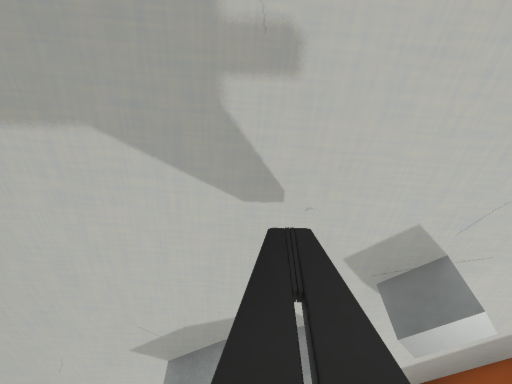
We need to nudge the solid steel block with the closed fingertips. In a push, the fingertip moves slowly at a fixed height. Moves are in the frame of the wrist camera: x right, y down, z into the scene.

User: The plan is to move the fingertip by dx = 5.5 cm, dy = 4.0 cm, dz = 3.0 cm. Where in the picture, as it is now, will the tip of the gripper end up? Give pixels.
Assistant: (396, 307)

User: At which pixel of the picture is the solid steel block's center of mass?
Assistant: (431, 306)

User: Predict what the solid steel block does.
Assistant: It slides, and turns counterclockwise by about 35° (seen from above).
